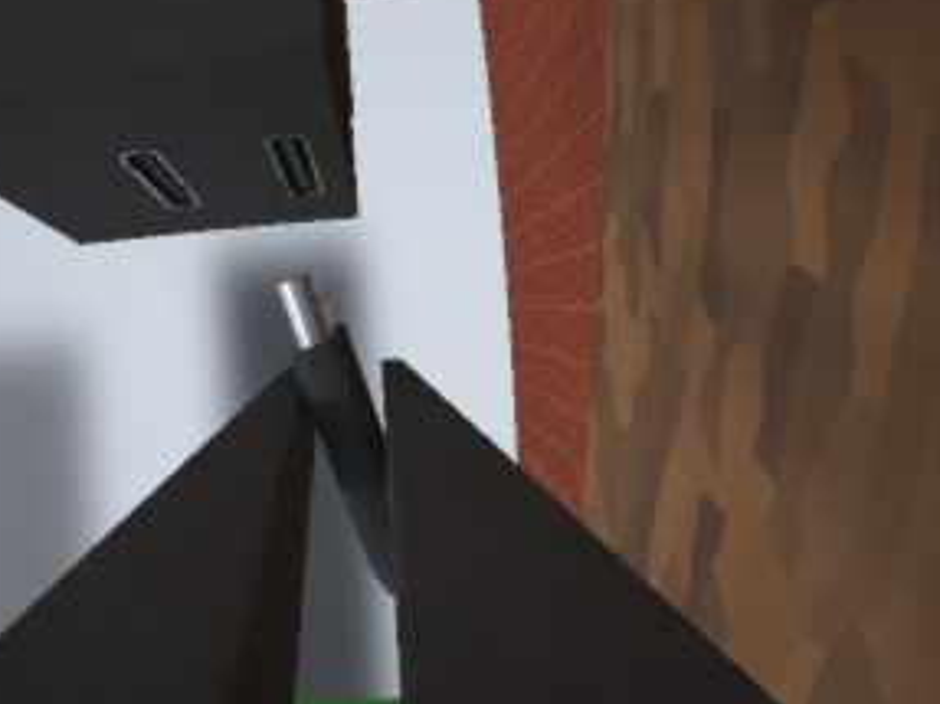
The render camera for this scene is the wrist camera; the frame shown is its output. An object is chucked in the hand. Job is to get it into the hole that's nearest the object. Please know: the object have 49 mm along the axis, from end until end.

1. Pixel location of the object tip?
(298, 276)
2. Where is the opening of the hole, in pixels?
(296, 169)
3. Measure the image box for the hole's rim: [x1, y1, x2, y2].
[269, 135, 320, 195]
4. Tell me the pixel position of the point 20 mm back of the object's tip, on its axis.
(341, 396)
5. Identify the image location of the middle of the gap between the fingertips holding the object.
(347, 395)
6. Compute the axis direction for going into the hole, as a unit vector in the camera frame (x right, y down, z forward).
[-0.07, -0.99, 0.11]
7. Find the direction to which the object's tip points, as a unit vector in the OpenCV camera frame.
[-0.33, -0.94, -0.10]
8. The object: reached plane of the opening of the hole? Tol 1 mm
no
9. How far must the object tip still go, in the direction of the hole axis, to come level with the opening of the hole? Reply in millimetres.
19 mm
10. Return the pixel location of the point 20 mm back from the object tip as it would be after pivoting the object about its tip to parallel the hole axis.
(306, 405)
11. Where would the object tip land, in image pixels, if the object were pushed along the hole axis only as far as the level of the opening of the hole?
(292, 163)
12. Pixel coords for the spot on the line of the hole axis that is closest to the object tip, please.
(302, 279)
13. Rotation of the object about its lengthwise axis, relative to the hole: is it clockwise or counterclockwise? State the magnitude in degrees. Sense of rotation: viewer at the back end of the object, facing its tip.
1 degree clockwise
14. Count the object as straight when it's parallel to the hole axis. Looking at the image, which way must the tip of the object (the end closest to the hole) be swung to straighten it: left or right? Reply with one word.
right
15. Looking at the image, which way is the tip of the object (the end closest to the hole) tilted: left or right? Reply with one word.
left
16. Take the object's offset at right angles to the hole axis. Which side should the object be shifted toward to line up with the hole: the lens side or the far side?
the far side
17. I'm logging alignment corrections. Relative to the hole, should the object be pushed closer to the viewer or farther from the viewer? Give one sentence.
It should be pushed farther from the viewer.
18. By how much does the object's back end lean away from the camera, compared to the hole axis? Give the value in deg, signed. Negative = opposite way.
11
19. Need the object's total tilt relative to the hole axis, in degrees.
20
